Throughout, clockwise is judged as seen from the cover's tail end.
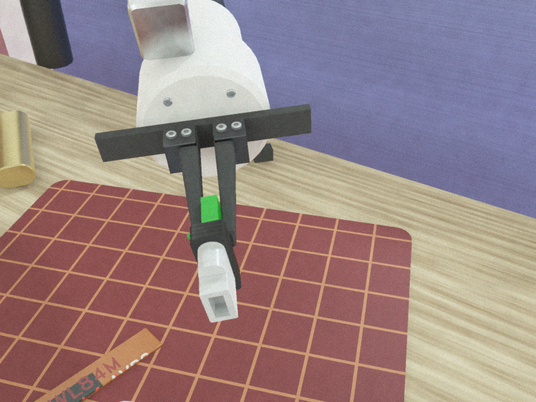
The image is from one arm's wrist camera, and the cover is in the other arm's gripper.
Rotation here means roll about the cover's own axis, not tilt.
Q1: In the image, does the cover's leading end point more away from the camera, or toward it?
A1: toward
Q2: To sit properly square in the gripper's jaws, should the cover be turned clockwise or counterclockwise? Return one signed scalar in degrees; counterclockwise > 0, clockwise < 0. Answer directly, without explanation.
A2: 4.8
